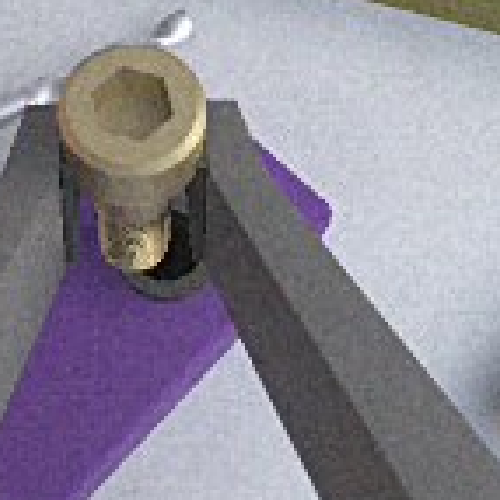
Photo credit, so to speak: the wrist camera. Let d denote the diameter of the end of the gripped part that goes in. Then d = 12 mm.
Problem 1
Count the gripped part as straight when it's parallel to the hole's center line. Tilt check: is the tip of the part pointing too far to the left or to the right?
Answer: left
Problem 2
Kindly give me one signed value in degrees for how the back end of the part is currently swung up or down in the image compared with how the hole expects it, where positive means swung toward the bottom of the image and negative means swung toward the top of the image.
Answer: -5.8°
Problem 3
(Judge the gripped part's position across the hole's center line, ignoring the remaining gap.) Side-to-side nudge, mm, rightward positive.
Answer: 5.4 mm
